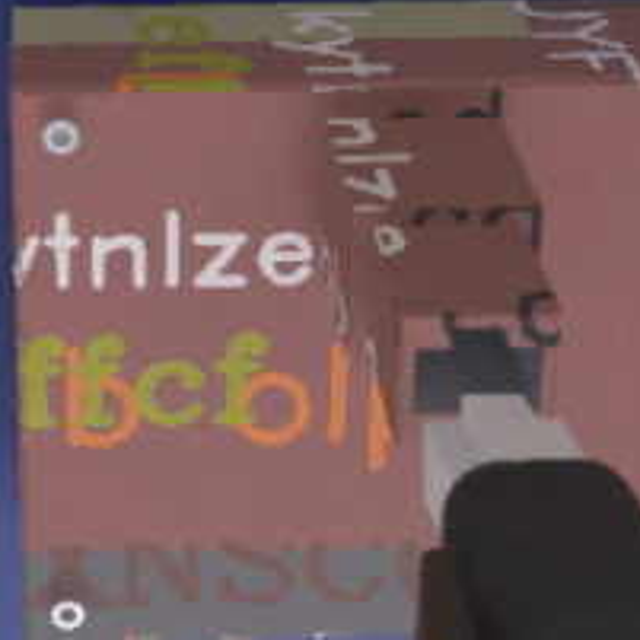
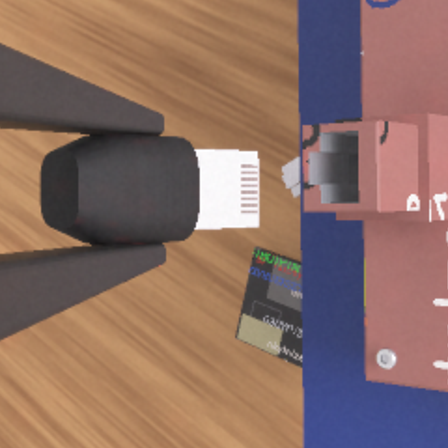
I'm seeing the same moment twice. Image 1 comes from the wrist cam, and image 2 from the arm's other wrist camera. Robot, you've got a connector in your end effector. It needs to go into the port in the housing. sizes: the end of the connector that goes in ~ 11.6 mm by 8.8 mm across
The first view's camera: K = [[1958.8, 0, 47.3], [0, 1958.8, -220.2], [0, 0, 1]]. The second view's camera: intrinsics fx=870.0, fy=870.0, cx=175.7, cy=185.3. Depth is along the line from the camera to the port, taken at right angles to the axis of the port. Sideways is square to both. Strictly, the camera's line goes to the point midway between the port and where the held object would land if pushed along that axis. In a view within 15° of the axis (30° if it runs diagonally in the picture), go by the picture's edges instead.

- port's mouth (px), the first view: [477, 380]
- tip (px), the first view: [490, 456]
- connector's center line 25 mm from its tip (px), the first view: [573, 609]
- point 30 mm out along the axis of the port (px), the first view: [558, 601]
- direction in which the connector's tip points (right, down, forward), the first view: [-0.01, -0.10, 1.00]
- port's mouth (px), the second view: [339, 167]
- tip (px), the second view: [244, 189]
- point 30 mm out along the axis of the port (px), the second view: [239, 165]
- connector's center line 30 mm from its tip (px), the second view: [84, 189]
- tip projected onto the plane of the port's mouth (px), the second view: [307, 188]
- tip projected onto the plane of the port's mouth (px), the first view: [444, 324]
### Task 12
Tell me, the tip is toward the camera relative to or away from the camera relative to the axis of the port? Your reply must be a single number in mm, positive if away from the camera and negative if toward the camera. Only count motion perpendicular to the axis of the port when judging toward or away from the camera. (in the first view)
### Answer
-7.0
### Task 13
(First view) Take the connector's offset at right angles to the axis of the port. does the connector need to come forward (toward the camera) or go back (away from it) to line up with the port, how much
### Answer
back, 7.0 mm
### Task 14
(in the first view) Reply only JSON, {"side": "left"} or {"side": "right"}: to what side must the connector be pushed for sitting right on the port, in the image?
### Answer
{"side": "right"}
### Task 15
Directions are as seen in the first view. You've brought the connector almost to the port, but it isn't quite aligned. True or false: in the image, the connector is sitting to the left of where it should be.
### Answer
True
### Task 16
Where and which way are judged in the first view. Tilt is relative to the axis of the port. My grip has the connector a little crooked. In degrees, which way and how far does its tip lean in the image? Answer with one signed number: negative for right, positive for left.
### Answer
4°
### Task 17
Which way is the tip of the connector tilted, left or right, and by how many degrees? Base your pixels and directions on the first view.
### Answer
Left, 4 degrees
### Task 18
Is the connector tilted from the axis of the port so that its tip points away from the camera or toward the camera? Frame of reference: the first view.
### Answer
away
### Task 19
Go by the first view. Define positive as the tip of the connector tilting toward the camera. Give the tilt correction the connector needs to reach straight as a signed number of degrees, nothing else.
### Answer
11
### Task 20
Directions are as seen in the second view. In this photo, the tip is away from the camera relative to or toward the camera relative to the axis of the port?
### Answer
away
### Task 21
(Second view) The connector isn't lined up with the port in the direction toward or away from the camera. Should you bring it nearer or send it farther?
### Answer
Nearer
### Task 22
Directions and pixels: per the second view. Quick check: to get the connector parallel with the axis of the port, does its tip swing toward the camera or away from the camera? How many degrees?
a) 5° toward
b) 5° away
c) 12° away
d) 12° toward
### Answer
c
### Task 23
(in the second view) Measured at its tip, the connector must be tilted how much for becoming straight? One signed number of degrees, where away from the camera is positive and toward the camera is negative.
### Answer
+12°
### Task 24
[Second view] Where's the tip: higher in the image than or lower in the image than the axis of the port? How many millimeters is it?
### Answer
lower, 3.6 mm
